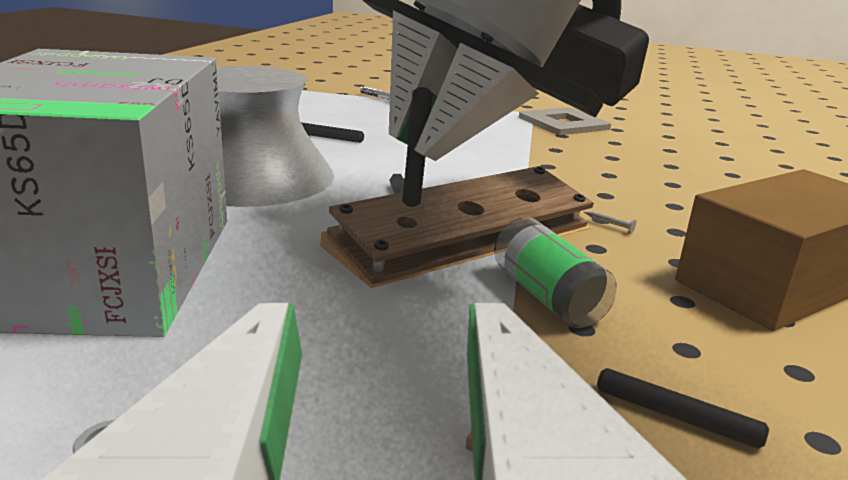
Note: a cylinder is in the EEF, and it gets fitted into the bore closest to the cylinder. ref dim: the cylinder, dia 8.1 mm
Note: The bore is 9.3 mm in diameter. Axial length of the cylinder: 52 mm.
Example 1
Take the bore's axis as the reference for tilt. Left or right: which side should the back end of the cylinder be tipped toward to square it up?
Right
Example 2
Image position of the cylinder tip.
[411, 203]
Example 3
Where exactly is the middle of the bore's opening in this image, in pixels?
[406, 222]
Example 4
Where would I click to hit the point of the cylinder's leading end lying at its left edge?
[405, 203]
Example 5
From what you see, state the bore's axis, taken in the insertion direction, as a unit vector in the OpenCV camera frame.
[-0.15, 0.83, 0.54]
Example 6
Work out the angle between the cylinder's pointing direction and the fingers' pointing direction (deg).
31.9
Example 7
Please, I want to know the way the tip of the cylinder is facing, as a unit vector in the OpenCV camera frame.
[-0.10, 0.85, 0.52]
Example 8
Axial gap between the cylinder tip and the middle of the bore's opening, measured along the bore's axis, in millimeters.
10.0 mm
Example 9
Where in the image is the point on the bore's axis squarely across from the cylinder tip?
[409, 203]
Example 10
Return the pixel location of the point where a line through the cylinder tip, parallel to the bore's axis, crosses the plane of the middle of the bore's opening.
[408, 223]
